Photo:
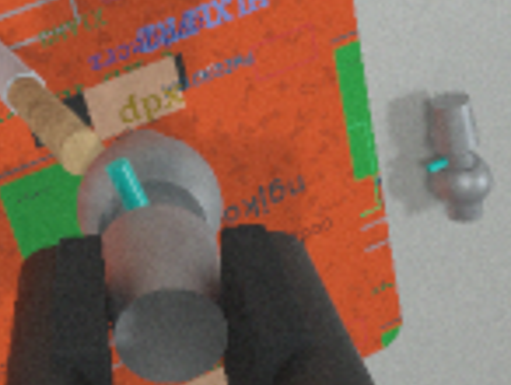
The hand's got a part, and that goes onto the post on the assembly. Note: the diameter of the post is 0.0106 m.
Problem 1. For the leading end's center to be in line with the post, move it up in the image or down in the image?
Down
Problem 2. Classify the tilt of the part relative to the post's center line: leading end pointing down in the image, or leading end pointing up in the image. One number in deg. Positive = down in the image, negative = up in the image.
-3
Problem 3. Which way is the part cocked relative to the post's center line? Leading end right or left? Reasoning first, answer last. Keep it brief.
Leading end at x=141, y=165
50 mm back along its center line: x=163, y=294
If it were straight, that would be at x=261, y=272
The difference has a component of 91.2 px left
At about 5.9 px/mm, that's 91.2 / 5.9 = 15.5 mm
Its rear end leans asin(15.5 / 50) = 18° that way, so its leading end points right
=> Right
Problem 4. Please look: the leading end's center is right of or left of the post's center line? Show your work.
Leading end at x=141, y=165, post at x=82, y=153
Gap along the axis ≈ 18.2 mm
Pushed straight on, it lands at x=112, y=138
Its miss has a component of 29.4 px right
Scale that way ≈ 4.16 px/mm
Offset = 29.4 / 4.16 = 7.1 mm
=> Right
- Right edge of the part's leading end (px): x=180, y=165
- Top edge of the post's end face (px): x=82, y=131
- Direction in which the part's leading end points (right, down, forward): [0.01, -0.38, 0.92]
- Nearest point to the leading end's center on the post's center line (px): x=110, y=181
